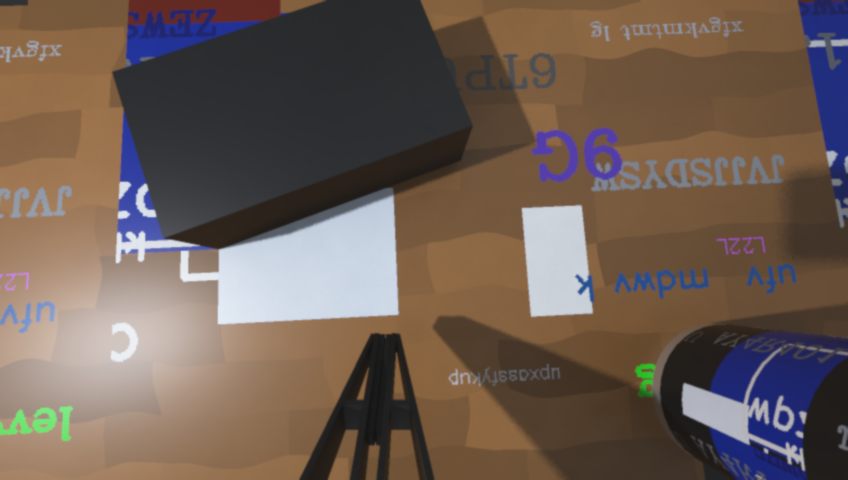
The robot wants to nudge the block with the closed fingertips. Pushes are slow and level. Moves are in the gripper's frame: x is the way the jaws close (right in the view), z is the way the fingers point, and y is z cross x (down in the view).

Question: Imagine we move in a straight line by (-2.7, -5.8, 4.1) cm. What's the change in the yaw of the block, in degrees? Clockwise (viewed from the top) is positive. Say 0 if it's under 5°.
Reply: 0

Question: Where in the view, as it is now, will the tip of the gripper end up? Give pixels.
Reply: (310, 128)

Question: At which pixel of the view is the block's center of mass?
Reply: (307, 121)

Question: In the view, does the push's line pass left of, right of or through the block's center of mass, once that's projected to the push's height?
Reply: Through it
